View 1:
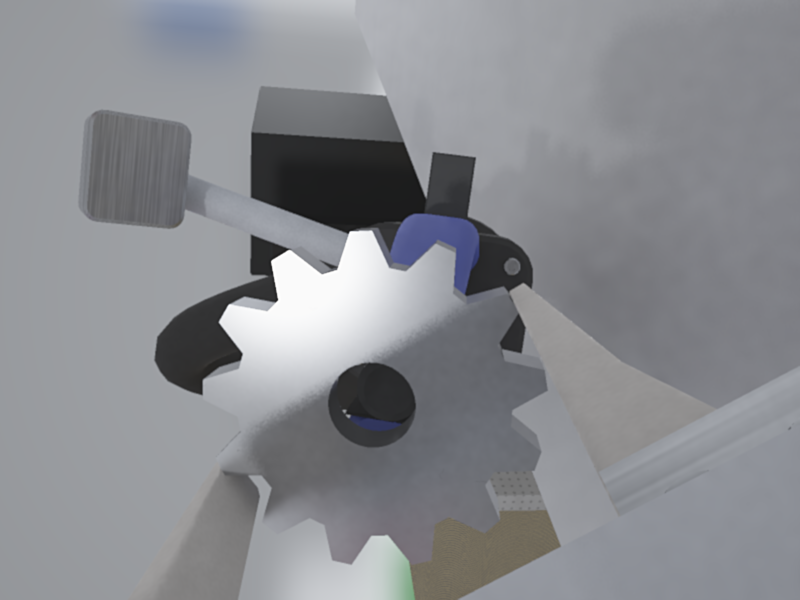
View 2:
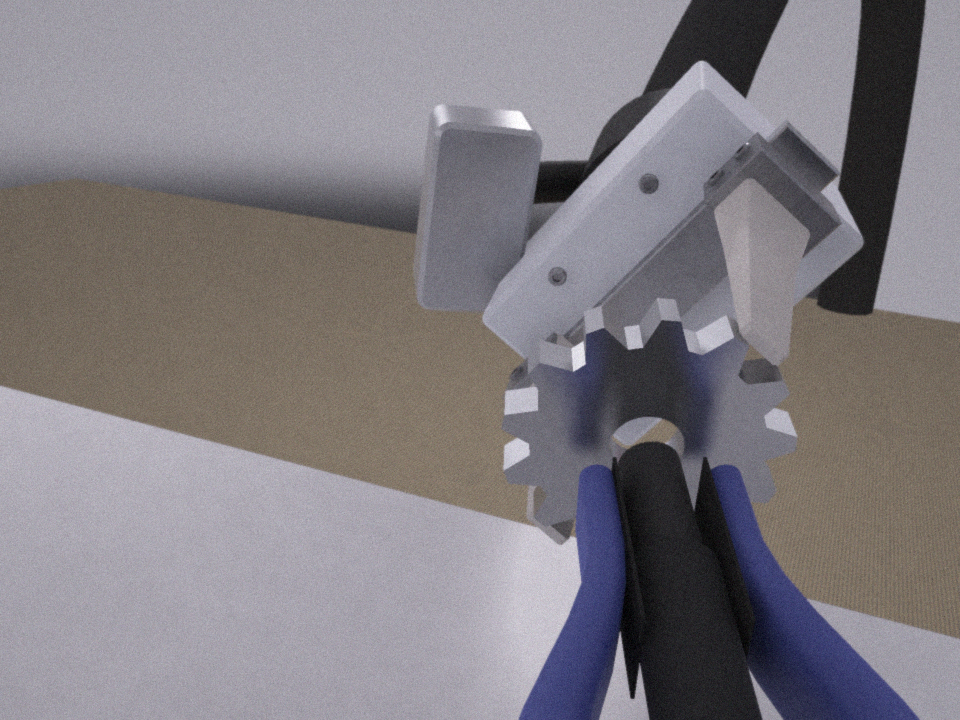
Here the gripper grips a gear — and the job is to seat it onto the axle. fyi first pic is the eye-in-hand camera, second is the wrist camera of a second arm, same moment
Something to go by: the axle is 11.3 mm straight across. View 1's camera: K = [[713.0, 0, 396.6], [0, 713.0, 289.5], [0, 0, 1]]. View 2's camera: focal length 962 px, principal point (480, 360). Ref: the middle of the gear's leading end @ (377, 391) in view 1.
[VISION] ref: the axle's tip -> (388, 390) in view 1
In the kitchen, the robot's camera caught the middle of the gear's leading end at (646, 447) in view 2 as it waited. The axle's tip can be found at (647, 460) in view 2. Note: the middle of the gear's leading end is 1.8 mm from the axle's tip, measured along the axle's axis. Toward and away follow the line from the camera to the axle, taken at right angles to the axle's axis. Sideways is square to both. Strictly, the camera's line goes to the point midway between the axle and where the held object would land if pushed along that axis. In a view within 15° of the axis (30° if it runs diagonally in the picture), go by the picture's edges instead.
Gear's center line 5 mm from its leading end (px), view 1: (373, 400)
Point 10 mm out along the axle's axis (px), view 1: (380, 406)
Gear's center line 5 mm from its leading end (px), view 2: (643, 430)
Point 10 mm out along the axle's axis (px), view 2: (640, 426)
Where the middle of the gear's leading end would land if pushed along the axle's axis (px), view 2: (648, 453)
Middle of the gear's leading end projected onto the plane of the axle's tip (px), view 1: (379, 388)
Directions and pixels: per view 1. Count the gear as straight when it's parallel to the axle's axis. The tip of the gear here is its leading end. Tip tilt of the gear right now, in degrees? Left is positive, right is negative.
+3°
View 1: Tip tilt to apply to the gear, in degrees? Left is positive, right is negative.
-3°
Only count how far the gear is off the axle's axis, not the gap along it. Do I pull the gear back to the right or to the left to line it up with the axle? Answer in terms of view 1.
right
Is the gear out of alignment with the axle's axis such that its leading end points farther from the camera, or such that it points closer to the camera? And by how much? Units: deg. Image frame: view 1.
2° closer
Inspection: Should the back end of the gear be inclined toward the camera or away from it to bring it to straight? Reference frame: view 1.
The back end should be inclined 2° toward the camera.
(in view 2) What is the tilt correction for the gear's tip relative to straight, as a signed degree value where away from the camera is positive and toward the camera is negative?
+2°
